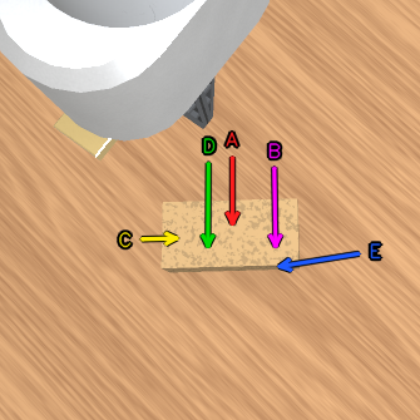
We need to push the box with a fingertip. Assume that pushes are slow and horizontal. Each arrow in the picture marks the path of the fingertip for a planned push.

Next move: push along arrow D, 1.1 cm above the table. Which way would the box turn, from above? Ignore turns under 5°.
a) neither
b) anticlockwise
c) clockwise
b

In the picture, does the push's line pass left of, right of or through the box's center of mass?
Left of it

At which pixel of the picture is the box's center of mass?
(232, 236)

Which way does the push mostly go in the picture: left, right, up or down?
down
